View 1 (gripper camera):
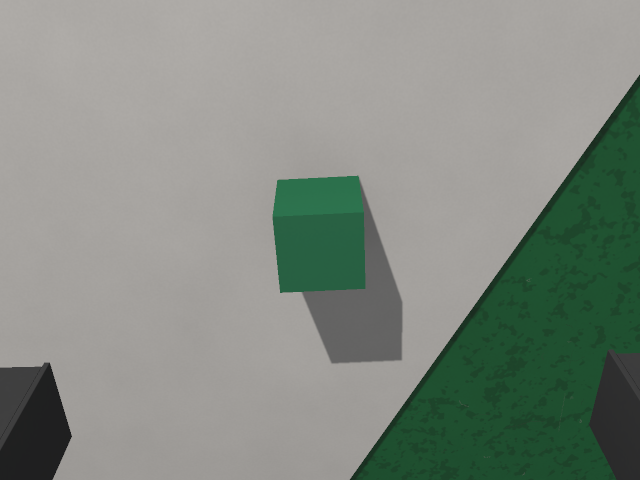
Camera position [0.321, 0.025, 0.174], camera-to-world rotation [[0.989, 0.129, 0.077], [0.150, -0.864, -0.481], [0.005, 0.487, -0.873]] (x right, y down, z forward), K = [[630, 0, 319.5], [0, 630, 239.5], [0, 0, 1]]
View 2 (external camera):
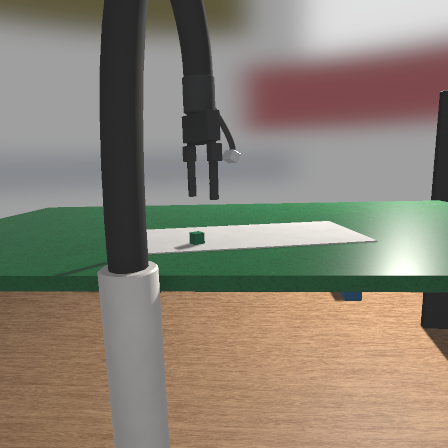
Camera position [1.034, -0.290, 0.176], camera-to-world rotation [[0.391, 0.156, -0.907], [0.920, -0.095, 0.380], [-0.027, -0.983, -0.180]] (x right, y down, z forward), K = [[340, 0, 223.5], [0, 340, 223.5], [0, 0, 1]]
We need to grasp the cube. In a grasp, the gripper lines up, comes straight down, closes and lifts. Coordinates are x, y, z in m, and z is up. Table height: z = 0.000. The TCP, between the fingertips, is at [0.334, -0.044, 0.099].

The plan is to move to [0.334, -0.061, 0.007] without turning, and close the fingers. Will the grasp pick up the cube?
Yes

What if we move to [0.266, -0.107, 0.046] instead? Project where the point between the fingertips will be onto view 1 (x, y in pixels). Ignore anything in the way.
[41, 402]

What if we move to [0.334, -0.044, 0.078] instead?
[326, 315]

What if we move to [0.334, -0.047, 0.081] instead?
[325, 334]

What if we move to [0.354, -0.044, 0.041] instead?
[407, 235]

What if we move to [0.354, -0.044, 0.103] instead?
[456, 427]

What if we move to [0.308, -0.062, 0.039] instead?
[214, 268]

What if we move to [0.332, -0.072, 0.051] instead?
[301, 339]
